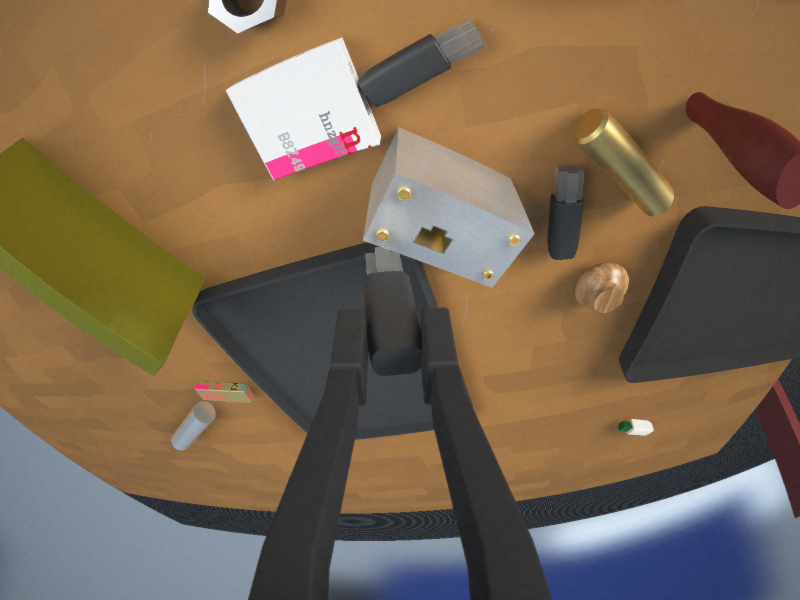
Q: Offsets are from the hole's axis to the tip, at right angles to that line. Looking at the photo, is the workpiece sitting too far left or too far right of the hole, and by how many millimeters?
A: Too far left, 17.8 mm

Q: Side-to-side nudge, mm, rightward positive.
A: 17.8 mm

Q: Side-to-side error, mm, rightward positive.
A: -17.8 mm

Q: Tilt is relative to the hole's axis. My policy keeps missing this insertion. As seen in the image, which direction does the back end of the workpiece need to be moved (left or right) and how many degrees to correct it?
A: Left, 8 degrees

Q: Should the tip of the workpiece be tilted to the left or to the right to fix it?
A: The tip should be tilted to the right.

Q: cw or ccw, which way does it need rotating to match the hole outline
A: cw

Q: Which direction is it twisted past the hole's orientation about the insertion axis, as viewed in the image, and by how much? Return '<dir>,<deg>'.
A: counterclockwise,24

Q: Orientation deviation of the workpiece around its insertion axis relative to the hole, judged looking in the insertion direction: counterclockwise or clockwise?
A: counterclockwise

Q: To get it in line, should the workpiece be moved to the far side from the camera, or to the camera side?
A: To the camera side, 3.8 mm.

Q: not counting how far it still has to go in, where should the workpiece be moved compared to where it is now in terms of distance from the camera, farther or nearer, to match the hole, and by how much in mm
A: nearer, 3.8 mm

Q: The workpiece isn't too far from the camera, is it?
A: Yes, it is.

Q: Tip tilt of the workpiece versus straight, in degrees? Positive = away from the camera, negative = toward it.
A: +4°

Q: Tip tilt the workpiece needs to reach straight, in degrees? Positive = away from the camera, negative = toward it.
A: -4°
